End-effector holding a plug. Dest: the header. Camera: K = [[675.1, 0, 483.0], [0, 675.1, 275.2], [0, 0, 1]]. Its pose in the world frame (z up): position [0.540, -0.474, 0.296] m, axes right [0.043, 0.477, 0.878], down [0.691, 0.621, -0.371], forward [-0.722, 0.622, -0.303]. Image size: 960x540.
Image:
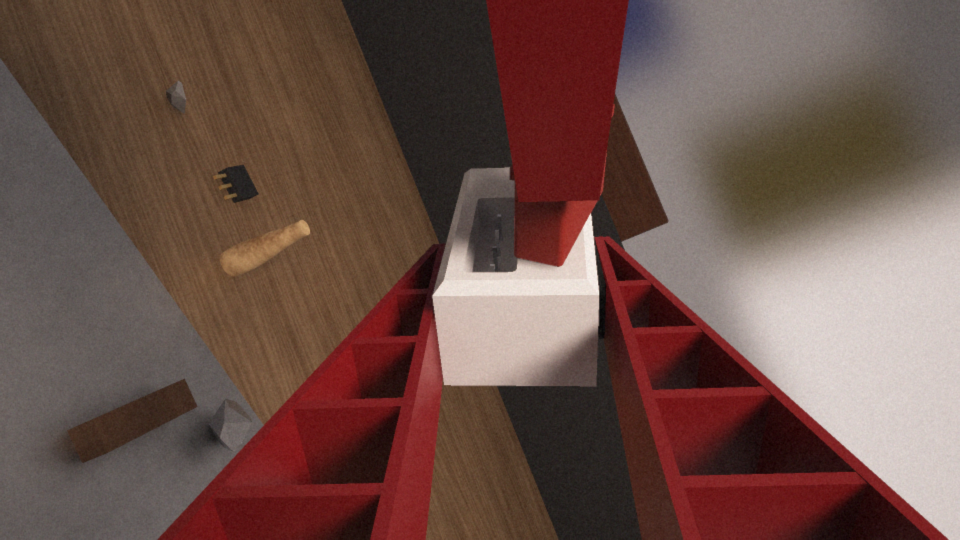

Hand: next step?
Tilt the plug's back end 3 degrees left and 4 degrees farther from the camera, pivoting on its leading end. Roll it 18 degrees counterclockwise, as seen from its back end. Shift the plug 12 mm left. Then push it straight in.
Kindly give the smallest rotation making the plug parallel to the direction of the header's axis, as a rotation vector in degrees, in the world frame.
[2, -2, -4]
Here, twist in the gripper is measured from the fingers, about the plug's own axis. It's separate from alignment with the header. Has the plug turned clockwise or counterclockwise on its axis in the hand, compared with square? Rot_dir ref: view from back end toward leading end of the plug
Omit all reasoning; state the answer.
clockwise
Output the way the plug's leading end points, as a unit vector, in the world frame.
[0.11, 0.88, -0.46]
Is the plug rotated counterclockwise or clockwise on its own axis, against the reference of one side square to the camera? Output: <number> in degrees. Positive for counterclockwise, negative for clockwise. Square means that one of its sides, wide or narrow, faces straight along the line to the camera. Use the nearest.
-16
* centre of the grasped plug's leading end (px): (561,221)
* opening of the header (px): (495,231)
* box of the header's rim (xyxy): [462, 197, 522, 272]
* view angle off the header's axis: 61 degrees
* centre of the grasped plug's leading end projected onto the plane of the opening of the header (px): (561,228)
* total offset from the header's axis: 12 mm
